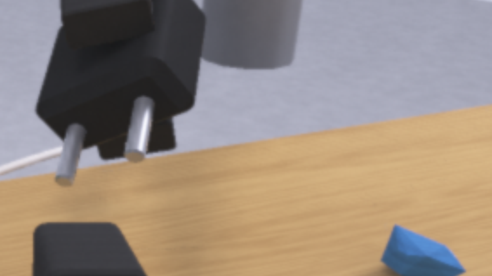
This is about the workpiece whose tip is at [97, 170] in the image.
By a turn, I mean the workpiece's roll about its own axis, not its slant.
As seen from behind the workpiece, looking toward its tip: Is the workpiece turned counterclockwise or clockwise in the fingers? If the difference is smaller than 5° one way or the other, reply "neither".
clockwise
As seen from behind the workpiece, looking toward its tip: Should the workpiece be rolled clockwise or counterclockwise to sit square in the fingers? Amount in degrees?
counterclockwise, 25°
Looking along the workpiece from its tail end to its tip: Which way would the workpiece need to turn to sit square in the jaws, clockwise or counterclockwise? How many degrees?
counterclockwise, 25°
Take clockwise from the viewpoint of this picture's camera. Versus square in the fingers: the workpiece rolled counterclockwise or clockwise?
counterclockwise
